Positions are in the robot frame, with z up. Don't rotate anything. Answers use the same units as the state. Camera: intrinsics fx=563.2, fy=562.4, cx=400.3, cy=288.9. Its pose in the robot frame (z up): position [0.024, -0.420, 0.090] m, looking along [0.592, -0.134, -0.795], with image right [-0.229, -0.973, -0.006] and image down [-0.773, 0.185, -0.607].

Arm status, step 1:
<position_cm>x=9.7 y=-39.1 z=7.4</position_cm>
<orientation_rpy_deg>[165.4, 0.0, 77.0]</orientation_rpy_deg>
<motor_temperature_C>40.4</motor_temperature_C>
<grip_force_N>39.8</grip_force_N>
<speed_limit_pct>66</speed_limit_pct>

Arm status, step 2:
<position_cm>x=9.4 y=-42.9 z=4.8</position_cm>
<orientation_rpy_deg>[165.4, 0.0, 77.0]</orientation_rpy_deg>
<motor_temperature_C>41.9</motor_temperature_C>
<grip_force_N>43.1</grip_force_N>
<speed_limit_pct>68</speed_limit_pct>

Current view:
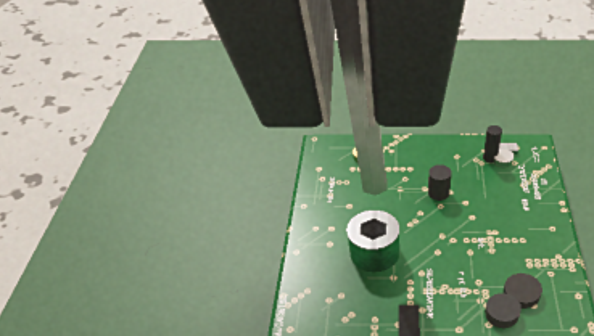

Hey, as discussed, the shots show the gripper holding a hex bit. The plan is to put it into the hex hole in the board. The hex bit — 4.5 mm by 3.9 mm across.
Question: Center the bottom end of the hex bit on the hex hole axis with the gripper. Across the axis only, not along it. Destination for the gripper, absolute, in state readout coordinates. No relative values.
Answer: x=9.3 y=-42.8 z=4.8
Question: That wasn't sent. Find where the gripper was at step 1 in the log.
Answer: x=9.7 y=-39.1 z=7.4
